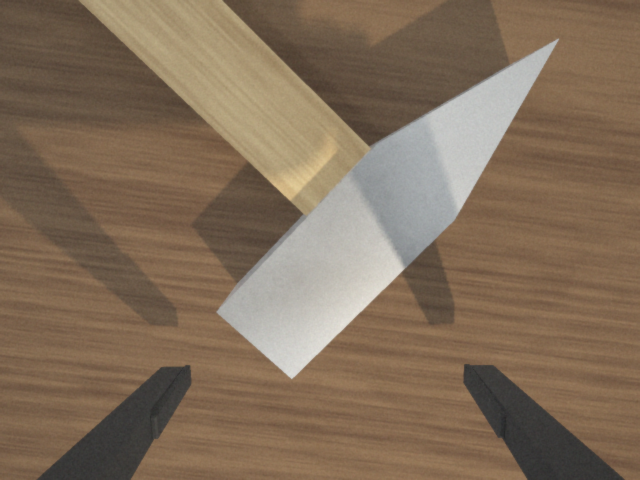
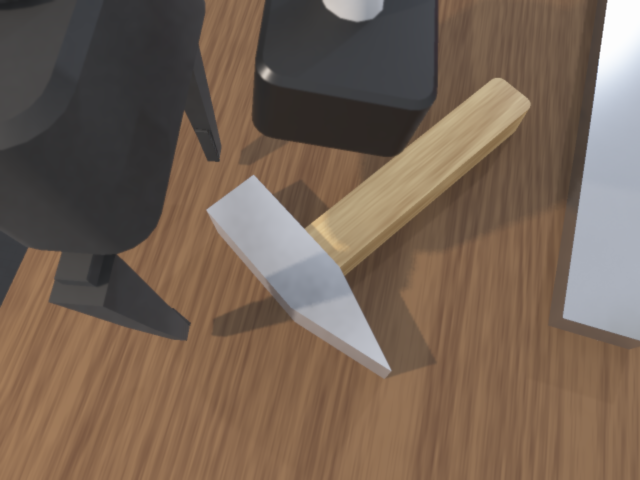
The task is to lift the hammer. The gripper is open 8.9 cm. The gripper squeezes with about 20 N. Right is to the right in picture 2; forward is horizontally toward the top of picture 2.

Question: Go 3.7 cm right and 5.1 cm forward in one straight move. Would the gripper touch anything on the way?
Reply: Yes.
